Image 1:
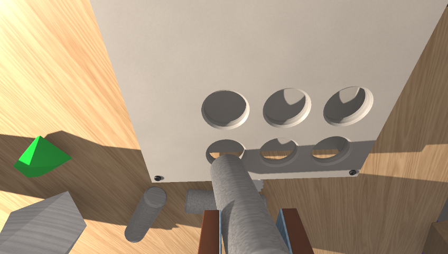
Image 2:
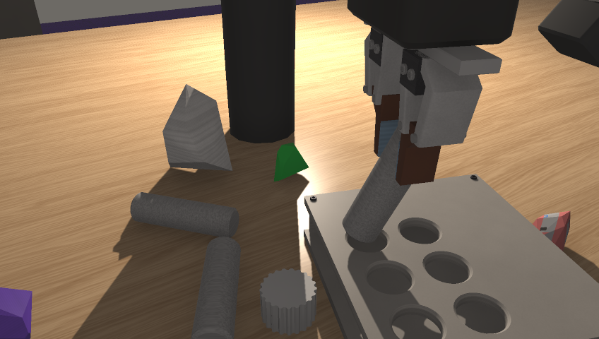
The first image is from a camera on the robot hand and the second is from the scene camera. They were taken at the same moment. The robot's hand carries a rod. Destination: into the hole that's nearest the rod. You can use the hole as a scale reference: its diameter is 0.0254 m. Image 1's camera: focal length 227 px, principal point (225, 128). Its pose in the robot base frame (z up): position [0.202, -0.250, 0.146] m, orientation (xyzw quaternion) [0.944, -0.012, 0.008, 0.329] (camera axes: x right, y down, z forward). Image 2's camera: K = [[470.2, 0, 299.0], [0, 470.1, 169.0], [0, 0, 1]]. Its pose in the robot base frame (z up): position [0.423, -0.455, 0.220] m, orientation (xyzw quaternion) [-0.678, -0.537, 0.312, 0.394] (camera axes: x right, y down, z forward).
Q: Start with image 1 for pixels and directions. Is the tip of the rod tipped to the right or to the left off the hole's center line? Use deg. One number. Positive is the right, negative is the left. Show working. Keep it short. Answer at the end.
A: Tip at (226, 168)
50 mm back along its center line: (244, 217)
If it were straight, that would be at (229, 244)
The difference has a component of 14.8 px to the right
At about 2.06 px/mm, that's 14.8 / 2.06 = 7.2 mm
Its back end leans asin(7.2 / 50) = 8° that way, so its tip points to the left
So: -8
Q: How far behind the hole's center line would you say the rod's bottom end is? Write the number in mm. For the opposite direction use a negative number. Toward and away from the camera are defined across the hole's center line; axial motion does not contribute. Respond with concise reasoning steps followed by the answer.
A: Image 1: tip at (226, 168), hole at (226, 154)
Image 2: tip at (357, 231), hole at (367, 238)
Let g be the gap along the axis, d the offset away from image 1's camera, and s the offset to the right in image 1
s ≈ -0.1 mm
In image 1 it looks 9.3 mm out along the axis: 0.71 g + 0.71 d = 9.3
In image 2 it looks 3.6 mm out along the axis: 0.79 g - 0.25 d - 0.56 s = 3.6
Solving: g = 6.6 mm, d = 6.5 mm
So: 6.5
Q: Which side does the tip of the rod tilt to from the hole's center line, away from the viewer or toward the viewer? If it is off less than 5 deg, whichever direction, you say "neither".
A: Away
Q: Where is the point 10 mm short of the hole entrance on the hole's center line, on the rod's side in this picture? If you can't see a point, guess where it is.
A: (226, 165)
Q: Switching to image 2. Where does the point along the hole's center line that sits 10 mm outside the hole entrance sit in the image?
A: (368, 225)
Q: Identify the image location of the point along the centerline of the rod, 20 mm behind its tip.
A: (372, 207)
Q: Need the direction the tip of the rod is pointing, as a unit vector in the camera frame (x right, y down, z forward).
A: [-0.38, 0.78, 0.51]
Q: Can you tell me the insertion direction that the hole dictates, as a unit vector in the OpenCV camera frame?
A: [0.00, 0.87, 0.50]
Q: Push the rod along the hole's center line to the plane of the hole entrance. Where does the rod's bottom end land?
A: (357, 239)
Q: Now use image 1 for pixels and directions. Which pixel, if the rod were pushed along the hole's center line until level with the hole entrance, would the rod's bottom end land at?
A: (226, 161)
